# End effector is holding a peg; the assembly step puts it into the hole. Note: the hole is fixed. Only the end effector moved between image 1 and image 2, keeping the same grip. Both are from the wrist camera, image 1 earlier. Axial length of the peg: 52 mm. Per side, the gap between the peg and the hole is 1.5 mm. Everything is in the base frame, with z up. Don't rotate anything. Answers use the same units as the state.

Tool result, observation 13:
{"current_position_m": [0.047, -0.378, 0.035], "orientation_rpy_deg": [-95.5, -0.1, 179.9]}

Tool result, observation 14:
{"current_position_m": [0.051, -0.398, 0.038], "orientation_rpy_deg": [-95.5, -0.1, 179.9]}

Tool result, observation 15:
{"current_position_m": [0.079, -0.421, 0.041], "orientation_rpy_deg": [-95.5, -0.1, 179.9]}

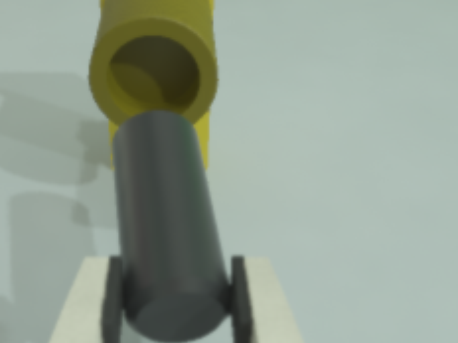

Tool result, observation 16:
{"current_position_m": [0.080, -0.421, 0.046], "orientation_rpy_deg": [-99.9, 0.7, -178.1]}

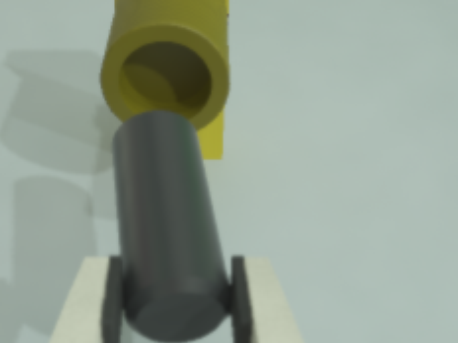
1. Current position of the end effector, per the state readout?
[0.080, -0.421, 0.046]
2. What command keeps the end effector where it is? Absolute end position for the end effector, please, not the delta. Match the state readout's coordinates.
[0.080, -0.421, 0.046]
